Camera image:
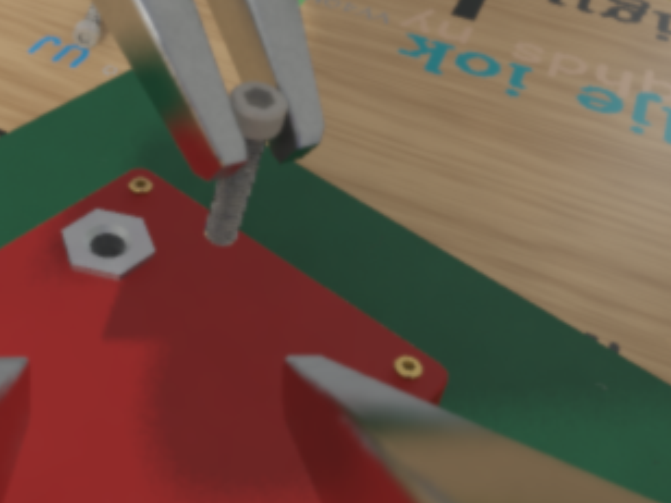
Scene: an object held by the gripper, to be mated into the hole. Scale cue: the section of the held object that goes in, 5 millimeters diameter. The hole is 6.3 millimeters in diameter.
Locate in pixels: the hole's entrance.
(108, 240)
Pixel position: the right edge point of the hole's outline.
(126, 242)
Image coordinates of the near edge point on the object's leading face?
(219, 246)
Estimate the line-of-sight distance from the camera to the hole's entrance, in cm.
17.5 cm
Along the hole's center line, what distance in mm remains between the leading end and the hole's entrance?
18.1 mm
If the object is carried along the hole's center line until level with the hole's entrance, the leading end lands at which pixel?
(209, 315)
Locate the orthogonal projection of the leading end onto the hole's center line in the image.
(111, 160)
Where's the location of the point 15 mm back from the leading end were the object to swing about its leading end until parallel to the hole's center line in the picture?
(230, 156)
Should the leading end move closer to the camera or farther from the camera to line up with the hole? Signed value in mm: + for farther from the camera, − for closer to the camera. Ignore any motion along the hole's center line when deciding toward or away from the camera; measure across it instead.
15.4
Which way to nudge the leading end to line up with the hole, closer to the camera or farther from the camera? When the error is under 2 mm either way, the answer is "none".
farther
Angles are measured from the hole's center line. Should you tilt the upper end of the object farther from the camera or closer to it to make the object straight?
farther
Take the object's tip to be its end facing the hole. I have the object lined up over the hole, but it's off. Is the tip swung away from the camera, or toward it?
Away from the camera.
